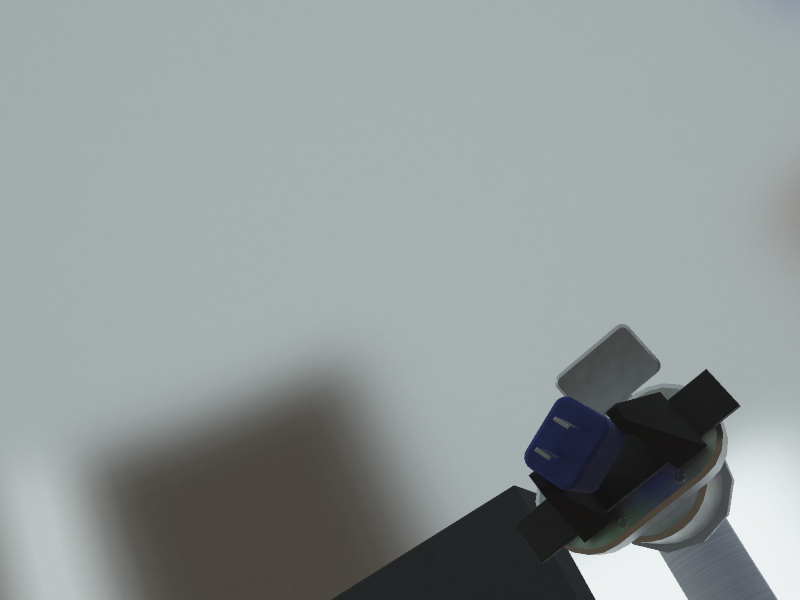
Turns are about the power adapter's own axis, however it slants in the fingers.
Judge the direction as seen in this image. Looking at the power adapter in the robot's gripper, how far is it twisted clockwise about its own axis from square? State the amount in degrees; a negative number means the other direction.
-19
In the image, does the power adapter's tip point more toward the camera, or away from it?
Toward
